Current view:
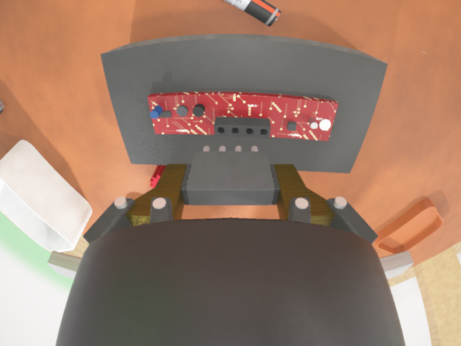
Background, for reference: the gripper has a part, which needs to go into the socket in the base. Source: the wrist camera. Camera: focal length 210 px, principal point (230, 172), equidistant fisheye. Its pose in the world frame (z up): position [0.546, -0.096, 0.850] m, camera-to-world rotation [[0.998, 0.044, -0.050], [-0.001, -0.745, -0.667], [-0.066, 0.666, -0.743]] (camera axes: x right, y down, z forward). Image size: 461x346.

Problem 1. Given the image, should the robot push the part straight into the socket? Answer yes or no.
No. Tilt the part's tail end 3.7° to the left, pivoting on its leading end. Shift the part 5 mm to the right and 1 mm nearer to the camera. Then guide it straight in.
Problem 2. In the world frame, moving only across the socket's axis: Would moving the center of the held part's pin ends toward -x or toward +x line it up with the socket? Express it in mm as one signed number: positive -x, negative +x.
-6
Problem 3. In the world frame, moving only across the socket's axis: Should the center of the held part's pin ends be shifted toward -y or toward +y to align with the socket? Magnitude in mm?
1 mm +y
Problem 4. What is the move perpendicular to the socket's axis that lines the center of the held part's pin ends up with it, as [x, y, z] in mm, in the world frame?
[5.5, 0.8, 0.0]
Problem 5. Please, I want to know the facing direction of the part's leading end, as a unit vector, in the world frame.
[-0.07, -0.03, -1.00]
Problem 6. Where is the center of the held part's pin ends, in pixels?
(230, 148)
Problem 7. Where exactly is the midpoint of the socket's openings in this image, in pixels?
(242, 131)
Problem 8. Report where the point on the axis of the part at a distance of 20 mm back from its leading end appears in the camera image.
(230, 174)
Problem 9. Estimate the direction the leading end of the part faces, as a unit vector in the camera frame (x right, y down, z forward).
[0.00, -0.64, 0.77]
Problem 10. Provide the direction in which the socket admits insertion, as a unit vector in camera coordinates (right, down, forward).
[0.07, -0.67, 0.74]
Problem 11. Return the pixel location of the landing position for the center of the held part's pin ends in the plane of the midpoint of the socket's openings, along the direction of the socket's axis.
(232, 132)
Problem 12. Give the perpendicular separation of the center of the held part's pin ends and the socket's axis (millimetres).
6
